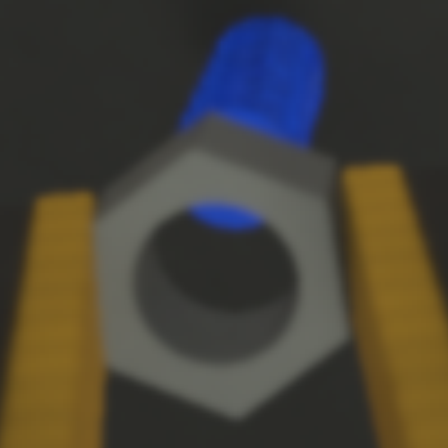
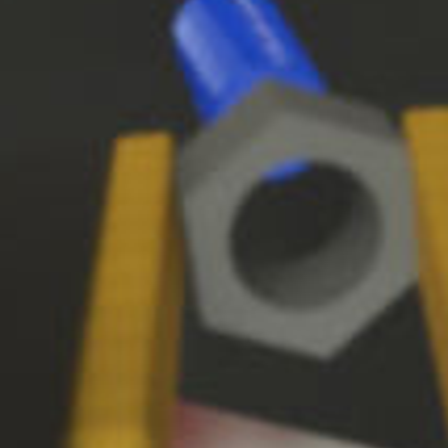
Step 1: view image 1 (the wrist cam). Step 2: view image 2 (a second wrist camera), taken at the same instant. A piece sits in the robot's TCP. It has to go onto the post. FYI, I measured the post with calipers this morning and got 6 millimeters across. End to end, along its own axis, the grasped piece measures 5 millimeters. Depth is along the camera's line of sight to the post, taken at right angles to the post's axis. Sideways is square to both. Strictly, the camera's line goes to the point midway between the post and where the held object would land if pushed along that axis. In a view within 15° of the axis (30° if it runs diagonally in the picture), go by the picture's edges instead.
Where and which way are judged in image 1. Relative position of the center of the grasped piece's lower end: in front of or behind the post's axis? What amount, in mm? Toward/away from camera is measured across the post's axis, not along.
0 mm
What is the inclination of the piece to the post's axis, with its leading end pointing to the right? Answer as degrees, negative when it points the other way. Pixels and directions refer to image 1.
0
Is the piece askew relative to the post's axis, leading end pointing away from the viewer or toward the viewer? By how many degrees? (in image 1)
0°
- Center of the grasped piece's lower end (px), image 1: (232, 236)
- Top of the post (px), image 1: (233, 168)
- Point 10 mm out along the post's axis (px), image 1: (203, 250)
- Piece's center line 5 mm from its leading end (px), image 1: (216, 284)
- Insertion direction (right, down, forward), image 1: [0.07, -0.14, 0.99]
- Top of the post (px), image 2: (273, 121)
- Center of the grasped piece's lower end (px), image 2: (284, 191)
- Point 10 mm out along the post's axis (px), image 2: (313, 197)
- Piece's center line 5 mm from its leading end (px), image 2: (306, 235)
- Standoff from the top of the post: 9 mm
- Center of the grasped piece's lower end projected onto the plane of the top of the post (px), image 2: (252, 126)
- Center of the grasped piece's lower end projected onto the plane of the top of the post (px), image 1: (255, 165)
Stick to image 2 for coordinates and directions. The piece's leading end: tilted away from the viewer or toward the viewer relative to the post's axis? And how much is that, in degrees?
0°
